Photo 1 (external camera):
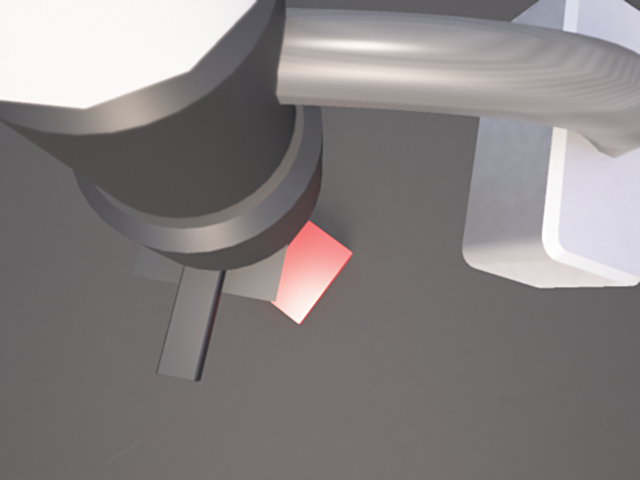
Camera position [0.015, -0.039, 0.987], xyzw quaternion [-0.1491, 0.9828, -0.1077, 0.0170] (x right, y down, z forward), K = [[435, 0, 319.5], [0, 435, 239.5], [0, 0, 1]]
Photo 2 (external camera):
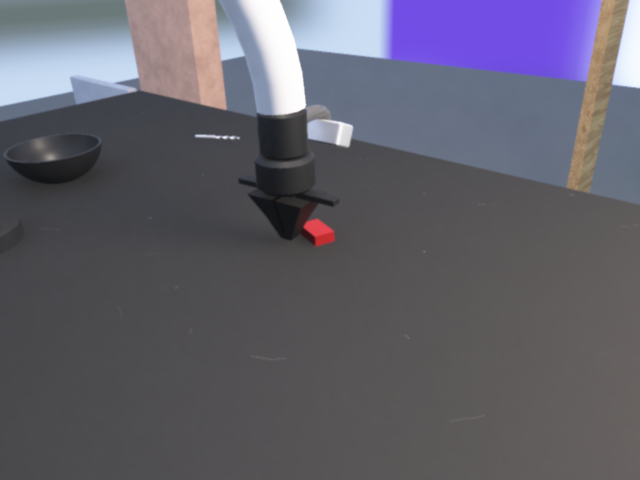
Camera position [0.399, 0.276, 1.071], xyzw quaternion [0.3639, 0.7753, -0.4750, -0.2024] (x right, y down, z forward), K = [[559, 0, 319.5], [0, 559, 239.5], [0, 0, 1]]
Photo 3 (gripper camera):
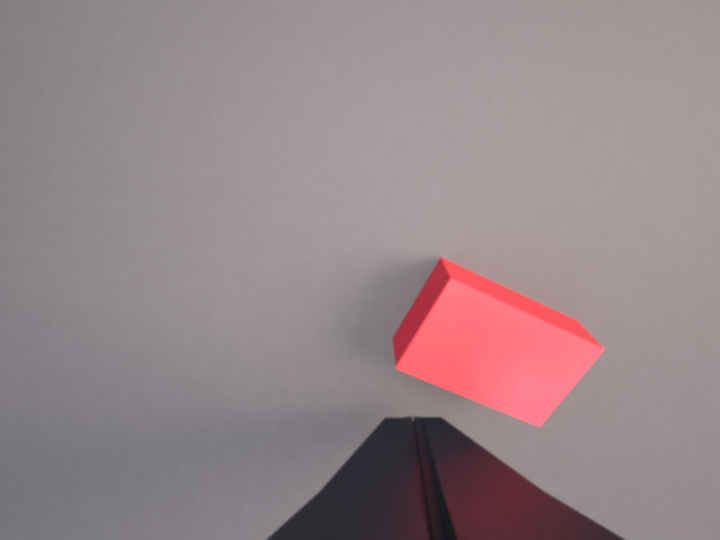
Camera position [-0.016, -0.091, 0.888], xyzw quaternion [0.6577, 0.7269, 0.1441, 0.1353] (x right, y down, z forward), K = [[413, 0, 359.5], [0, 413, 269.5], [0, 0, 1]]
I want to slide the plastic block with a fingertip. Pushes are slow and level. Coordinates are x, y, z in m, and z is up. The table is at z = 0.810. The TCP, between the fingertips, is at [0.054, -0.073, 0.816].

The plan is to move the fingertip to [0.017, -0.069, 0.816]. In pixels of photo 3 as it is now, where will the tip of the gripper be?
[459, 294]

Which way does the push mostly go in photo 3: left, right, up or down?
up

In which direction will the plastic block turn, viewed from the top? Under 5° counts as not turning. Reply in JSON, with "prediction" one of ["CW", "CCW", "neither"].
{"prediction": "CW"}

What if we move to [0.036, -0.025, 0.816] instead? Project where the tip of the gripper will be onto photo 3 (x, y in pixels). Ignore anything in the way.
[646, 389]

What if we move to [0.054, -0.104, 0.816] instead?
[275, 425]

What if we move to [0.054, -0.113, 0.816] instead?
[233, 422]
